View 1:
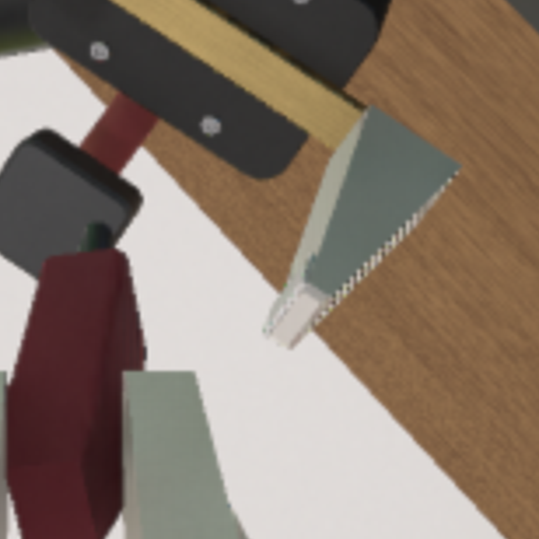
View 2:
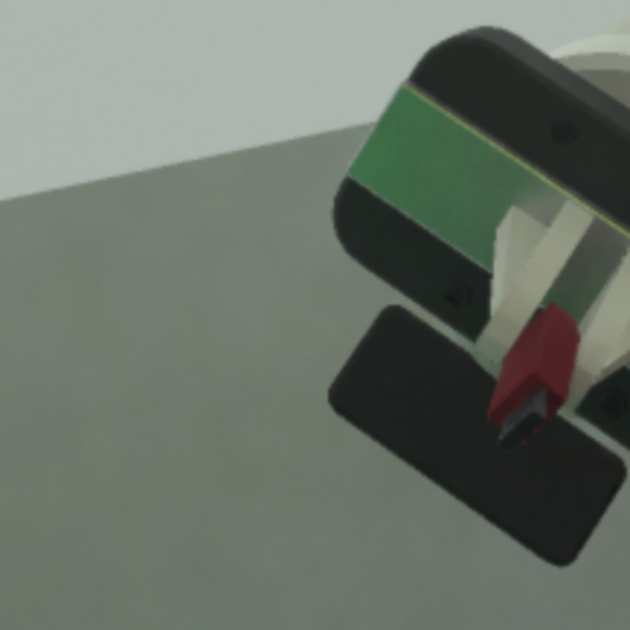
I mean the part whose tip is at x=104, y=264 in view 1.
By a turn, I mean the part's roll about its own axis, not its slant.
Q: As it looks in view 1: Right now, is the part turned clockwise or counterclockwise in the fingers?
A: Counterclockwise

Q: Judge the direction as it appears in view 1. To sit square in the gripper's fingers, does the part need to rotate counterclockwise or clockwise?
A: Clockwise

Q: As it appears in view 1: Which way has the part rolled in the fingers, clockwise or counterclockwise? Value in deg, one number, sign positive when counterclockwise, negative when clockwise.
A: 11
